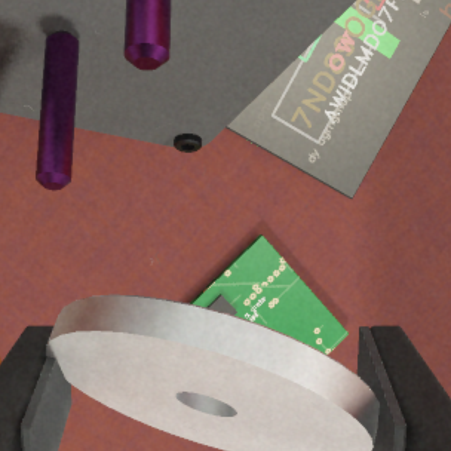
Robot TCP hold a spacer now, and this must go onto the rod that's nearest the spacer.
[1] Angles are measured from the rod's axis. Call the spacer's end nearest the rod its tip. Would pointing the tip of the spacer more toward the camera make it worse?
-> No
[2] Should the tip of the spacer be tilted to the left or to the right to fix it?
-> The tip should be tilted to the left.
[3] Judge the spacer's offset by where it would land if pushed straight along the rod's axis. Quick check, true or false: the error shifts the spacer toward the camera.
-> True
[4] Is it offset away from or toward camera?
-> Toward
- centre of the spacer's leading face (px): (216,370)
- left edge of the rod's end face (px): (133,63)
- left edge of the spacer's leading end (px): (59,323)
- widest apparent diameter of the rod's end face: 27 px
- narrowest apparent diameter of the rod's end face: 14 px
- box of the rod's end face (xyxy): [133, 56, 160, 70]
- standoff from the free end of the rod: 44.2 mm
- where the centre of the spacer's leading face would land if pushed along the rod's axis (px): (218,46)
